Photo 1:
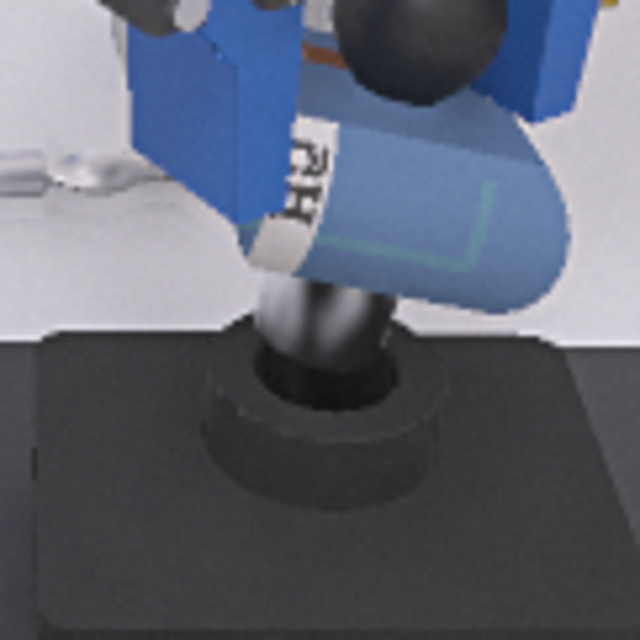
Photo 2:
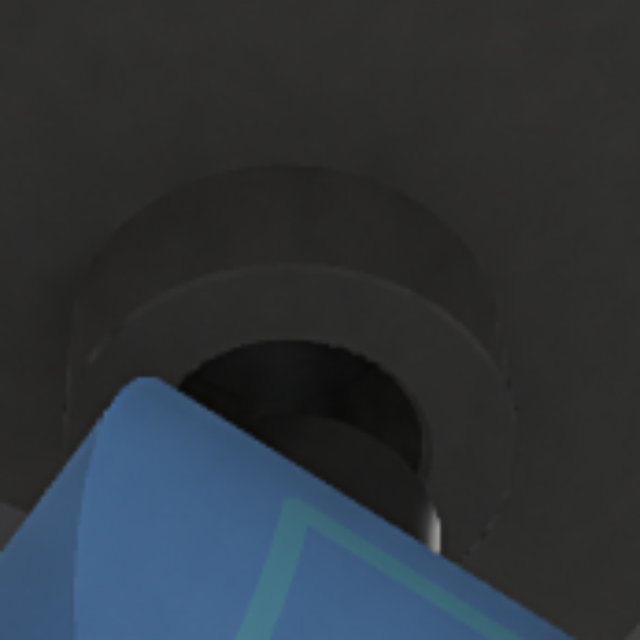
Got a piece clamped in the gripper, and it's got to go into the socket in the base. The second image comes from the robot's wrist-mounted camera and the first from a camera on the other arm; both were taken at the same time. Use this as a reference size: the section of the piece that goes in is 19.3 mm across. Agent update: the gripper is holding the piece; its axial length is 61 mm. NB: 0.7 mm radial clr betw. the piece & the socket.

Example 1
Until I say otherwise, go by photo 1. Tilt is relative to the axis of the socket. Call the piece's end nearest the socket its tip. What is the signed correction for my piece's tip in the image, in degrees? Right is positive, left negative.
10°
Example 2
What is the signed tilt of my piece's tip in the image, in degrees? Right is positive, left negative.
-10°
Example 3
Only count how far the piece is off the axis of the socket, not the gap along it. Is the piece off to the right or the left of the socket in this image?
The left
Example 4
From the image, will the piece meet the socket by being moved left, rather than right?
No
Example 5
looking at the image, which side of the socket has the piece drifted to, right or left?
left
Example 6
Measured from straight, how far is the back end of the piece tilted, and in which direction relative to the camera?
10°, away from the camera
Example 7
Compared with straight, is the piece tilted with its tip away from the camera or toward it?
It's tilted with its tip toward the camera.
